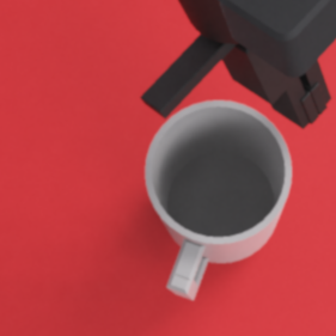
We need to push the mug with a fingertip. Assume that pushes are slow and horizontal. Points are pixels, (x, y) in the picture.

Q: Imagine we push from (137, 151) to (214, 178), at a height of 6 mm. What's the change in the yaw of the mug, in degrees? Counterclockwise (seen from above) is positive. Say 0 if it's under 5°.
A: -22
